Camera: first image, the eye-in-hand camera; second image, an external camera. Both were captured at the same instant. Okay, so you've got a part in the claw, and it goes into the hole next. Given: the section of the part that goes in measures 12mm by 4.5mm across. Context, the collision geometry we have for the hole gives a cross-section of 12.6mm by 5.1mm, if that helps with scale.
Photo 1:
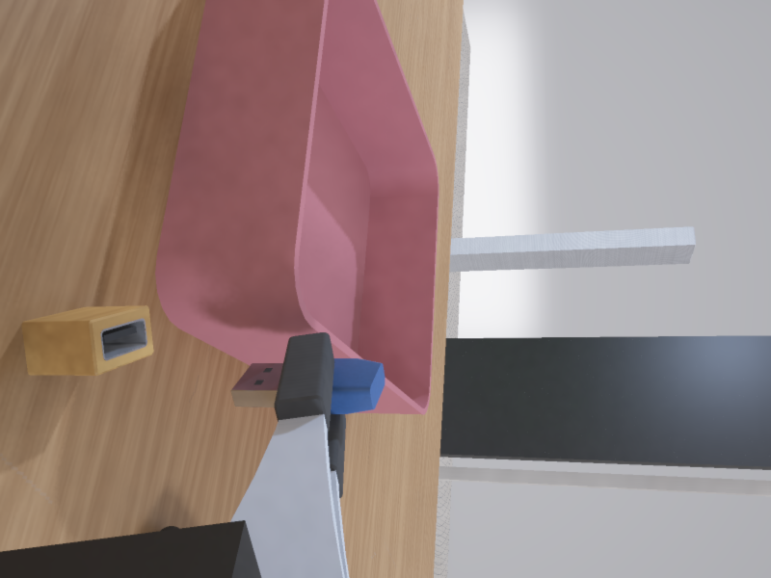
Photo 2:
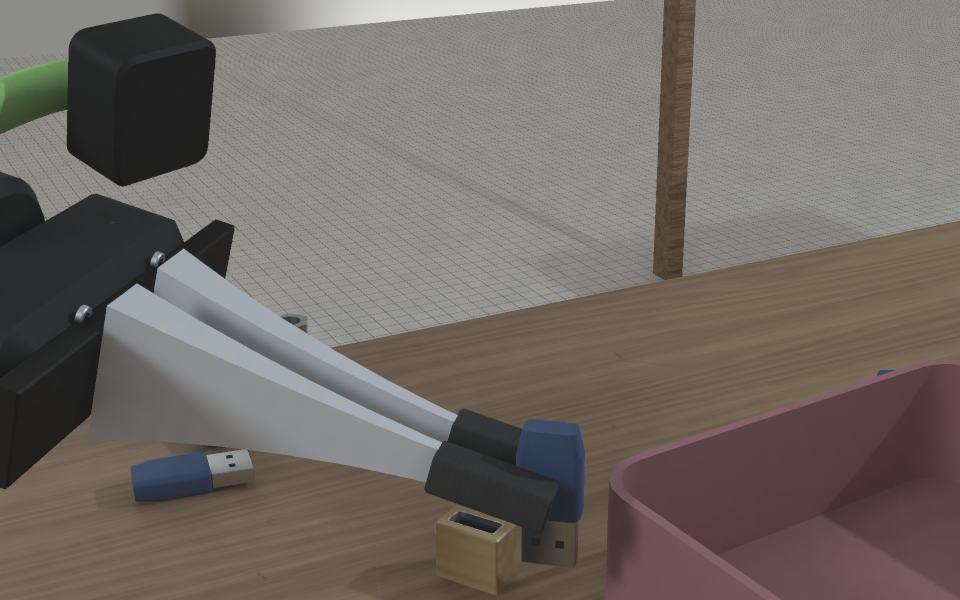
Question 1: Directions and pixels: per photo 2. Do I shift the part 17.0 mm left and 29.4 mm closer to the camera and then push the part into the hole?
No. That move goes the wrong way. Twist the part 17.2 degrees clockwise, as seen from its rear end. Move the part 17.0 mm left and 29.4 mm farther from the camera. Then guide it straight in.
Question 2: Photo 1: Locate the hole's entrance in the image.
(125, 338)
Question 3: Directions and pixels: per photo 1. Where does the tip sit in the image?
(243, 384)
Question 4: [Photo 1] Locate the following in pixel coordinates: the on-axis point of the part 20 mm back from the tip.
(323, 385)
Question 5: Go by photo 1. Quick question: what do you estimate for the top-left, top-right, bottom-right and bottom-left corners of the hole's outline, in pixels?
(101, 331), (143, 319), (146, 344), (104, 359)
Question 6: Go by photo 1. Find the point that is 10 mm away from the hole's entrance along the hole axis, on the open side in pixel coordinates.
(170, 338)
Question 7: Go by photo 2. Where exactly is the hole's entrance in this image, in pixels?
(475, 522)
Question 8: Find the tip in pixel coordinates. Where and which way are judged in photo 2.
(549, 560)
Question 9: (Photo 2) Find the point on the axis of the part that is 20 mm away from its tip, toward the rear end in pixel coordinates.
(550, 480)
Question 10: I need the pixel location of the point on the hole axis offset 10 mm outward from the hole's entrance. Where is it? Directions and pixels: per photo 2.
(475, 486)
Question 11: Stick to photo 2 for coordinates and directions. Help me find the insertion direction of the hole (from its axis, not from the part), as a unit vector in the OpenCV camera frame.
[0.01, 0.93, 0.37]
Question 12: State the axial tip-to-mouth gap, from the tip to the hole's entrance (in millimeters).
8.2
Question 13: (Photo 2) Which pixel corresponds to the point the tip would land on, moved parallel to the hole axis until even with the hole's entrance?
(549, 591)
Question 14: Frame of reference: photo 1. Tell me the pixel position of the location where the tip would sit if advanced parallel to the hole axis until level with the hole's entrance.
(211, 383)
